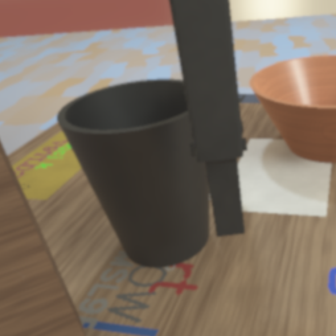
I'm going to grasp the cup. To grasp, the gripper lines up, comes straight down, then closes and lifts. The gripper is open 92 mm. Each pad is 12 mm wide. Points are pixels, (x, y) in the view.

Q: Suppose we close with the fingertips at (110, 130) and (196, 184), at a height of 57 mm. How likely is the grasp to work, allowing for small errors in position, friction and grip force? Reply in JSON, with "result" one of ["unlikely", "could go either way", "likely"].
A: {"result": "likely"}
